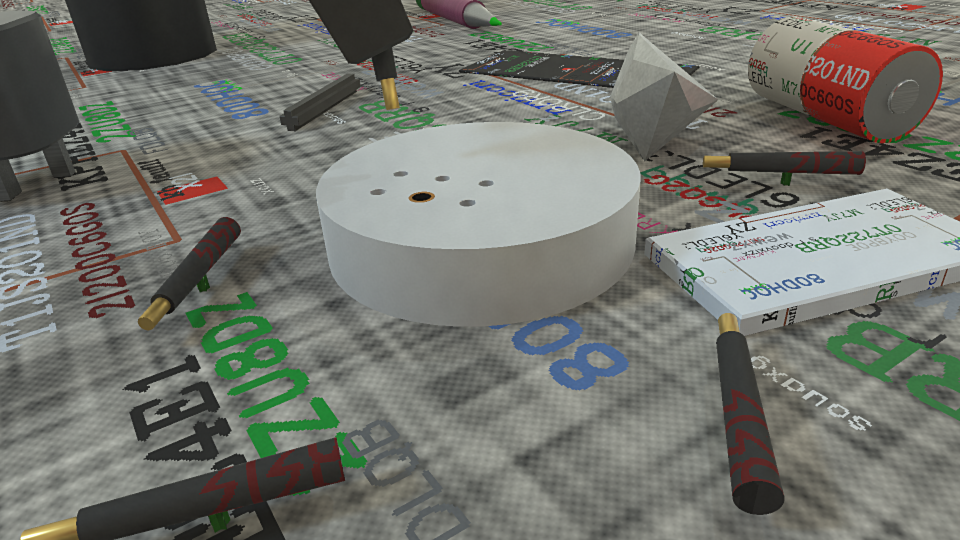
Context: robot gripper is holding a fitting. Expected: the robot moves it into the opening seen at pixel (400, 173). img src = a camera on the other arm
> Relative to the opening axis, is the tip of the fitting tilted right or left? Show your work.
Tip at (393, 109)
10 mm back along its center line: (385, 70)
If it were straight, that would be at (388, 70)
The difference has a component of 3.2 px left
At about 3.88 px/mm, that's 3.2 / 3.88 = 0.8 mm
Its upper end leans asin(0.8 / 10) = 5° that way, so its tip points right
Answer: right
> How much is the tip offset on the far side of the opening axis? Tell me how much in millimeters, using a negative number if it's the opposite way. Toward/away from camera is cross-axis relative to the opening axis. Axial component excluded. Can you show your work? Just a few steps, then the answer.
Tip at (393, 109), opening at (400, 173)
Gap along the axis ≈ 15.5 mm
Pushed straight in, it lands at (399, 164)
Its miss has a component of 9.5 px away from the camera
Scale that way ≈ 1.35 px/mm
Offset = 9.5 / 1.35 = 7.0 mm
Answer: 7.0
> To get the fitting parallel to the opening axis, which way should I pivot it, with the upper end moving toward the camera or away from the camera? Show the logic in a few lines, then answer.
If it were straight, the fitting would be seen about 74° from end-on
It's seen about 93° from end-on
Its upper end leans 93 - 74 = 19° away from the camera, so its tip points toward the camera
Answer: toward
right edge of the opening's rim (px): (408, 172)
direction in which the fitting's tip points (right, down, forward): [0.18, 0.96, 0.21]
